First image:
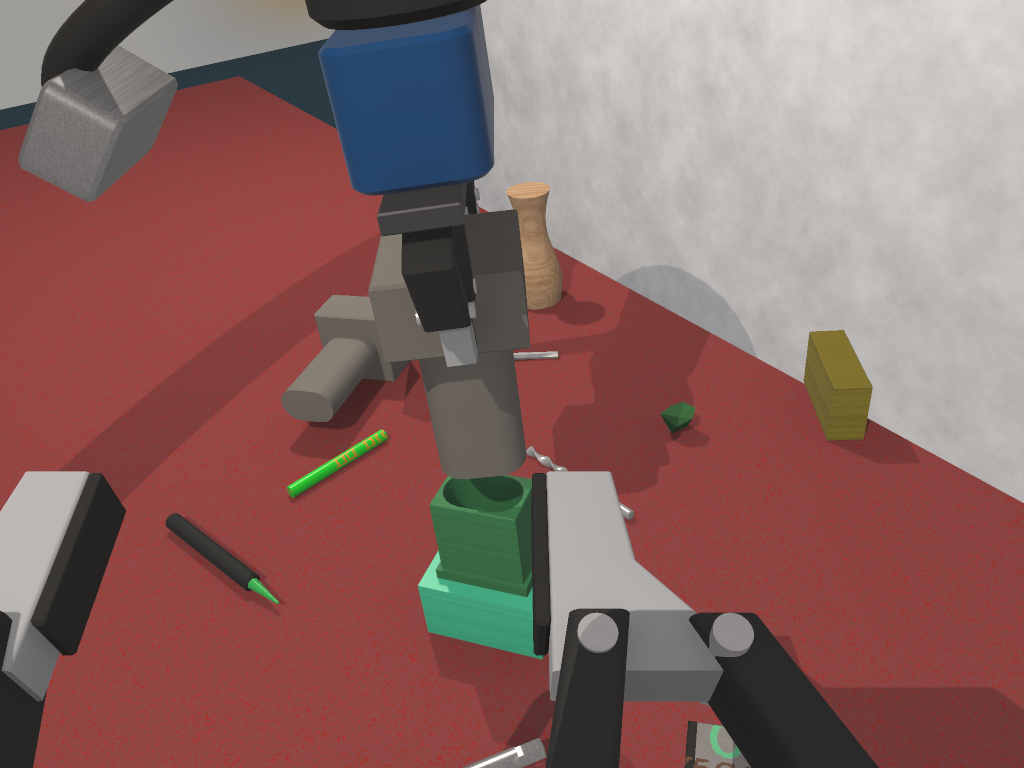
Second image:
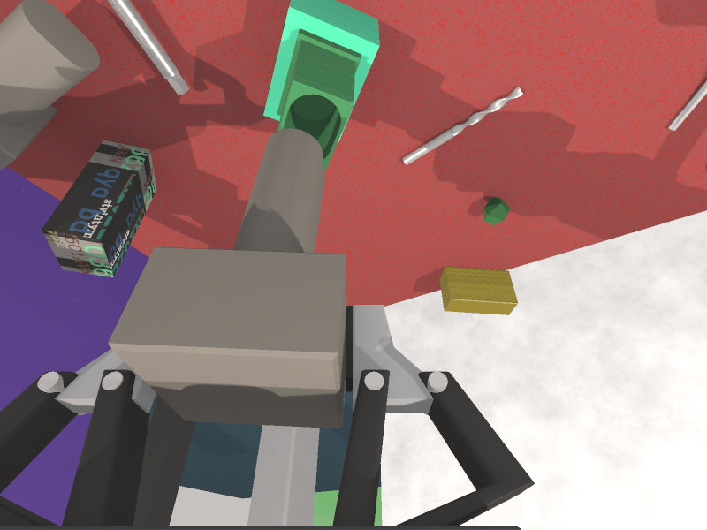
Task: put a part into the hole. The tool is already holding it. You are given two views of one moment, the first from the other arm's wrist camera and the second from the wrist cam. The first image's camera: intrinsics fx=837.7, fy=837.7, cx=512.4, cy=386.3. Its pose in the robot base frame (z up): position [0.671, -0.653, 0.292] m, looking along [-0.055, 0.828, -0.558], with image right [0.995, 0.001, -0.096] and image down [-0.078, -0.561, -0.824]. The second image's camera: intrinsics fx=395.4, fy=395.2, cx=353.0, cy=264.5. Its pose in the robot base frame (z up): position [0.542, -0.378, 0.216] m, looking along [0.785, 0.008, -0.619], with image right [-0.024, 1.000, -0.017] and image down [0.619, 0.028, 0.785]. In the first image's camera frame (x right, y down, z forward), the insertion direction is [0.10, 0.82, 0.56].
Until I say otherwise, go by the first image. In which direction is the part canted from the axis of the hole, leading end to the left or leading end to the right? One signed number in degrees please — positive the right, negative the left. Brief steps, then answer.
Leading end at (483, 458)
30 mm back along its center line: (472, 396)
If it were straight, that would be at (474, 395)
The difference has a component of 1.3 px to the left
At about 2.74 px/mm, that's 1.3 / 2.74 = 0.5 mm
Its rear end leans asin(0.5 / 30) = 1° that way, so its leading end points to the right
Final answer: 1

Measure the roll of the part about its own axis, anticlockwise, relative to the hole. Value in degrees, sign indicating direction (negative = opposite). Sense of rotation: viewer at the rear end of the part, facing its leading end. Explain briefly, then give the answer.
Across its leading end, its midline runs from (441, 463) to (526, 454)
Matched to the hole, that would run from (444, 452) to (523, 465)
So it's rolled about 22° anticlockwise
Final answer: 22

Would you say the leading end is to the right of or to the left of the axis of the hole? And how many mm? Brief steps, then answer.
Leading end at (483, 458), hole at (483, 491)
Gap along the axis ≈ 19.8 mm
Pushed straight in, it lands at (489, 497)
Its miss has a component of 5.2 px to the right
Scale that way ≈ 2.49 px/mm
Offset = 5.2 / 2.49 = 2.1 mm
Final answer: Right, 2.1 mm

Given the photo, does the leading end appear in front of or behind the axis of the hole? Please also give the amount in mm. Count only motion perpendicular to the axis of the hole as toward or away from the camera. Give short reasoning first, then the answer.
The first image: leading end at (483, 458), hole at (483, 491)
The second image: leading end at (296, 166), hole at (310, 131)
Let g be the gap along the axis, d the offset away from the first image's camera, and s the offset to the right in the first image
s ≈ 2.1 mm
In the first image it looks 12.4 mm out along the axis: 0.76 g + 0.65 d = 12.4
In the second image it looks -3.3 mm across the axis (right is positive): 0.95 d + 0.31 s = -3.3
Solving: g = 19.9 mm, d = -4.2 mm
Final answer: In front, 4.2 mm

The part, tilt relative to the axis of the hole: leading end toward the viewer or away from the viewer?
Away
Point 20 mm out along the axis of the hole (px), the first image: (477, 452)
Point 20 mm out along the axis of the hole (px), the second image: (305, 161)
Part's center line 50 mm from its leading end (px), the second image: (274, 266)
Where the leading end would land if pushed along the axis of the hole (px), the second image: (301, 137)

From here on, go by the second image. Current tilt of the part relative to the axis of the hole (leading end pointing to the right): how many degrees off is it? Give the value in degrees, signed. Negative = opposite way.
2

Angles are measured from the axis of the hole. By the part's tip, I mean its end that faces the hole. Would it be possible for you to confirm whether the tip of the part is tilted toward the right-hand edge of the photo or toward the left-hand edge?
It is tilted toward the right-hand edge.

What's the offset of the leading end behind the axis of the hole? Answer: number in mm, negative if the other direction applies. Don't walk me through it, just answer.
3.3

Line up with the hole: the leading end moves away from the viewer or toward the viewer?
Toward
